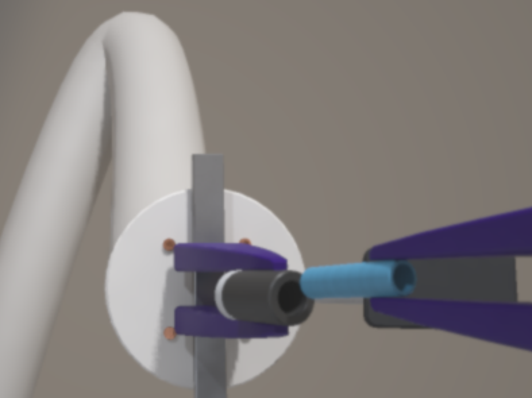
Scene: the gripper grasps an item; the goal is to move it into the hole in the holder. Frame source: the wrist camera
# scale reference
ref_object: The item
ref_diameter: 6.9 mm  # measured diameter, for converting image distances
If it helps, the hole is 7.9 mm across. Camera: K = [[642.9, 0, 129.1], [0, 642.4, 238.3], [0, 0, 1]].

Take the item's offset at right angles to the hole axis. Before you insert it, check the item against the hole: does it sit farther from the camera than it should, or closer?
Farther
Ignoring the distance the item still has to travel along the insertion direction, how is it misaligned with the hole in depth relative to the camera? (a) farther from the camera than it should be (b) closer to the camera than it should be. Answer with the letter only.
a
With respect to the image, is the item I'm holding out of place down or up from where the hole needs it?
up
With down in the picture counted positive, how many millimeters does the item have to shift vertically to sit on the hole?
3.5 mm
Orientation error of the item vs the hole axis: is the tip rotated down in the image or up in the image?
down
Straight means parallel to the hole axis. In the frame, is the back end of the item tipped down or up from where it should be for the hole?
up
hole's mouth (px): [292, 298]
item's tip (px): [313, 282]
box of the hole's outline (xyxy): [278, 280, 307, 315]
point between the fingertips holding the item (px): [376, 278]
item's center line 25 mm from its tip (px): [401, 277]
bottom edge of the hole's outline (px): [292, 315]
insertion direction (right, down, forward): [-0.38, 0.05, 0.92]
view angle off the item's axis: 39°
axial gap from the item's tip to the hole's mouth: 0.49 cm
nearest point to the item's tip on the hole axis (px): [306, 298]
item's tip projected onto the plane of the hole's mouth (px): [299, 282]
